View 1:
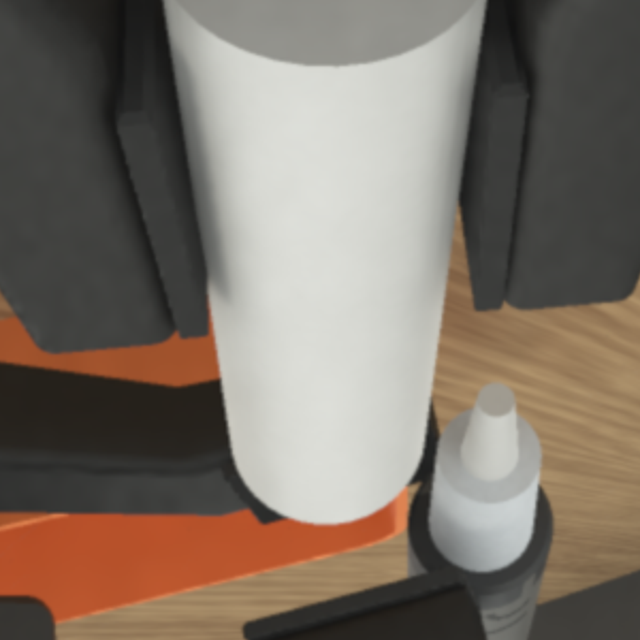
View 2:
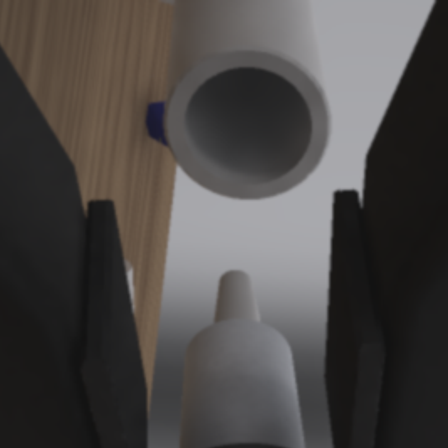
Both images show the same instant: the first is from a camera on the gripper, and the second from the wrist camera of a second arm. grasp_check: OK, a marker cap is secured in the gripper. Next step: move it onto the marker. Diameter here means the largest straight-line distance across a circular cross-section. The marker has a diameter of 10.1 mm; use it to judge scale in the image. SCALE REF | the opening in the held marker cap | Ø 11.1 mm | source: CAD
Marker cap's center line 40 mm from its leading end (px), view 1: [327, 109]

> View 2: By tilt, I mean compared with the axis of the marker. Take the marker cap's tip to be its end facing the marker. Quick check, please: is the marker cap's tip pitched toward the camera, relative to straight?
Yes

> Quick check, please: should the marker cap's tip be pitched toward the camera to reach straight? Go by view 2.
No
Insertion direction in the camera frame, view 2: [0.11, 0.69, -0.71]

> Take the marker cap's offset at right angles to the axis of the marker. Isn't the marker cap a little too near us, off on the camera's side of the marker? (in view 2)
Yes

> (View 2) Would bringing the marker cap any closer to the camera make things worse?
Yes
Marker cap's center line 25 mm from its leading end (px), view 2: [244, 16]
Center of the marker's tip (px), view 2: [235, 283]
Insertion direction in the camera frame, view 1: [-0.04, 0.57, 0.82]
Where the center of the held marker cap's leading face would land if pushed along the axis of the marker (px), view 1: [331, 453]
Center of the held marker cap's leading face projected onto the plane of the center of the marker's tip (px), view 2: [250, 151]
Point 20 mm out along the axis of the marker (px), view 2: [230, 167]
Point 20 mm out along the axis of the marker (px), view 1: [512, 271]
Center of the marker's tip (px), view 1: [496, 399]

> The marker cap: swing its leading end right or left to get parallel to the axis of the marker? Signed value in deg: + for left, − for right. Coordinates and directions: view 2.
-1
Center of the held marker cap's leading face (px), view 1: [328, 432]
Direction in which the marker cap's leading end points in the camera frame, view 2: [0.09, 0.66, -0.74]
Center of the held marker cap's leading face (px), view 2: [248, 128]

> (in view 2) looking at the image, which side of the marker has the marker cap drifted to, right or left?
right

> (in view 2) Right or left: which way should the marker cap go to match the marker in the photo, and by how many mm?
Left, 1.9 mm

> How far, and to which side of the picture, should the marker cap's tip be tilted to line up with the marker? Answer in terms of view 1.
3° to the right

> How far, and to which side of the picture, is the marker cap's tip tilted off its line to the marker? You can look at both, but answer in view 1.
3° to the left
